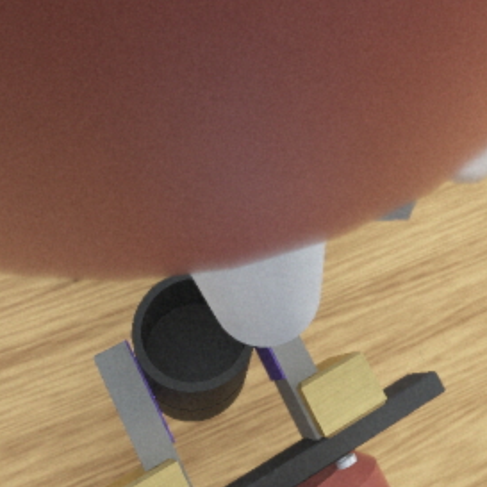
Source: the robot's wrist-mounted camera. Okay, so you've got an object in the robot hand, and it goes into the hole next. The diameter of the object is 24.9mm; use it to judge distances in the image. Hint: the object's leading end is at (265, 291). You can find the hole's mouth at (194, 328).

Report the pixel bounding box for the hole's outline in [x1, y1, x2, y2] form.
[141, 278, 247, 382]

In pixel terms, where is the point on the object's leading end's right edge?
(320, 296)

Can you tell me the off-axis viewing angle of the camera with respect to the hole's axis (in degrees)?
16 degrees

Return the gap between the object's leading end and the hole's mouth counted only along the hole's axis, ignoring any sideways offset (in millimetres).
15.9 mm

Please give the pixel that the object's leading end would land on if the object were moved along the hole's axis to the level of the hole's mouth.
(260, 312)

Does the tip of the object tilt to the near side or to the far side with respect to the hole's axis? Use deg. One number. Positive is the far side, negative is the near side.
8

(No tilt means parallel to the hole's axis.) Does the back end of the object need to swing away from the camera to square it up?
Yes

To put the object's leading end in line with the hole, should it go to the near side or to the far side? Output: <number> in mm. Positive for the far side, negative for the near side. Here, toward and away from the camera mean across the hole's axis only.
-5.9

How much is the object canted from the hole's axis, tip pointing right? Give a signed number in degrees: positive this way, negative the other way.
7

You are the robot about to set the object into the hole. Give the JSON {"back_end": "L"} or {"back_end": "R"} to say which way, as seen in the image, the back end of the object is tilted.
{"back_end": "L"}
